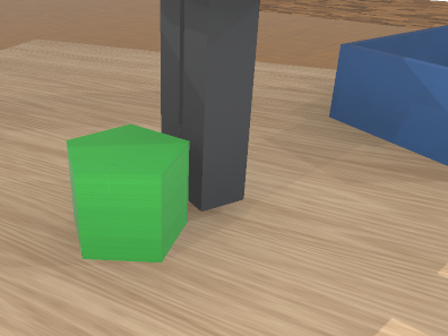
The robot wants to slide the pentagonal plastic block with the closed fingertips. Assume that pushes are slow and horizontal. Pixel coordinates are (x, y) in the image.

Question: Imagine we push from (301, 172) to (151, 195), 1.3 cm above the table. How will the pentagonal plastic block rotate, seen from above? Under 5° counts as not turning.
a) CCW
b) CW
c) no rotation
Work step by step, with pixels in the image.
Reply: In the image, it goes mostly left.
The center of mass is at (125, 191). Projected to the push's height, it's at (126, 199).
The push's line passes through the center of mass.
Pushing left, through the center of mass, slides it with almost no turn.
Answer: c
